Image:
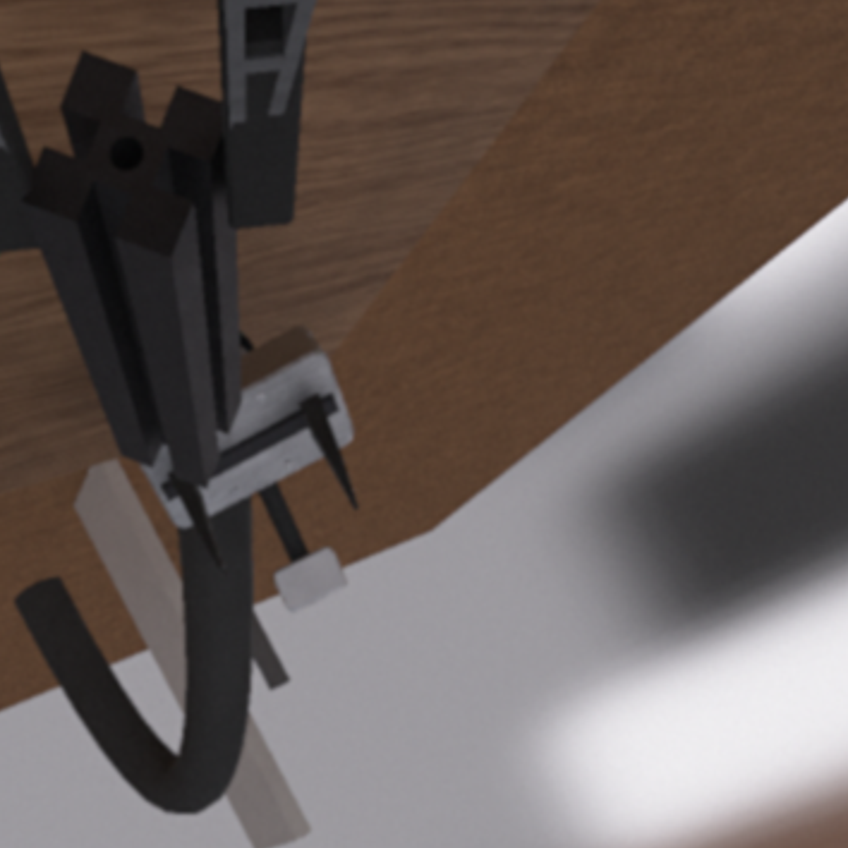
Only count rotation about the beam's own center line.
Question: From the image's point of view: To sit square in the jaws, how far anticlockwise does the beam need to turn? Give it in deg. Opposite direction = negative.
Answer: 26
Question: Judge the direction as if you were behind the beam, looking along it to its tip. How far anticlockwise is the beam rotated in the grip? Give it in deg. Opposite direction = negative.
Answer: -26
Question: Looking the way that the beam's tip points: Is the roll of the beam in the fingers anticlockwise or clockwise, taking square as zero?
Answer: clockwise
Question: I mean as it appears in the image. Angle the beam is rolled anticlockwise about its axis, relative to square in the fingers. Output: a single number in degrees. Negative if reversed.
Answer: -26
